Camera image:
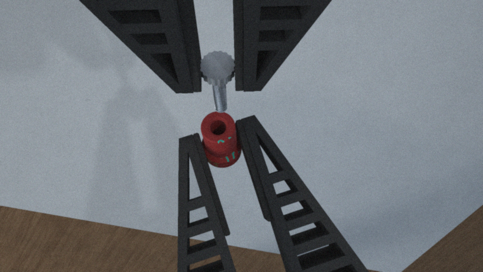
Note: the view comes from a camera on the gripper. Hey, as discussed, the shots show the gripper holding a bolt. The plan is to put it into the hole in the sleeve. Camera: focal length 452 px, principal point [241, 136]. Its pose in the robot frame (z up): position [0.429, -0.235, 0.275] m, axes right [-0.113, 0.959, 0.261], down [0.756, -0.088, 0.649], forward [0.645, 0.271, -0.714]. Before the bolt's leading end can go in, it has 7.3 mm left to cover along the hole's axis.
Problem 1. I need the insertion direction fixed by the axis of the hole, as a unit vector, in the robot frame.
[0.87, 0.25, -0.42]
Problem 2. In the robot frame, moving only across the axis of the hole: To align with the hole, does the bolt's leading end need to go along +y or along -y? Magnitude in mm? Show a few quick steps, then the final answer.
Move right ≈ -2.1 mm, along [-0.22, 0.97, 0.11]
Move to the far side ≈ -3.1 mm, along [-0.44, 0.01, -0.90]
y: -2.1 × 0.97 + -3.1 × 0.01 = -2.1 mm
=> 2.1 mm -y
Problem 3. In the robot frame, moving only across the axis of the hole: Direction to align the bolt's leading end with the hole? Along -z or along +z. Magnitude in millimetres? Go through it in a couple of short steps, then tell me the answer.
Move right ≈ -2.1 mm, along [-0.22, 0.97, 0.11]
Move to the far side ≈ -3.1 mm, along [-0.44, 0.01, -0.90]
z: -2.1 × 0.11 + -3.1 × -0.9 = 2.6 mm
=> 2.6 mm +z
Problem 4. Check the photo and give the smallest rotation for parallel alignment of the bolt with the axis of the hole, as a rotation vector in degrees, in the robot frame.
[0, 4, 3]
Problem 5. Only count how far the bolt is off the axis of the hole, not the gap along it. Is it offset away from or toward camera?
Away
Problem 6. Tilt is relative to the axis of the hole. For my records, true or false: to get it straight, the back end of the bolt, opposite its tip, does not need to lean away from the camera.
True
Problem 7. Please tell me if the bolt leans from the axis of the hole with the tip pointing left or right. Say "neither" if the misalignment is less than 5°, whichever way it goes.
neither
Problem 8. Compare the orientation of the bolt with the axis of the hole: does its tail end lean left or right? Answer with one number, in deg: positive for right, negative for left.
2
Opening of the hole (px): [217, 126]
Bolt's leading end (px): [221, 107]
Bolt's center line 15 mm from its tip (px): [218, 81]
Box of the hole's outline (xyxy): [209, 119, 225, 134]
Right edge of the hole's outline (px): [225, 125]
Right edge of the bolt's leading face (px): [227, 106]
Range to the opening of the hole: 14.8 cm
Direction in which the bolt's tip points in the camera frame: [0.00, 0.44, 0.90]
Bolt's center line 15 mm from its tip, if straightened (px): [217, 85]
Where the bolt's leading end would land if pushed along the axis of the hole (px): [222, 116]
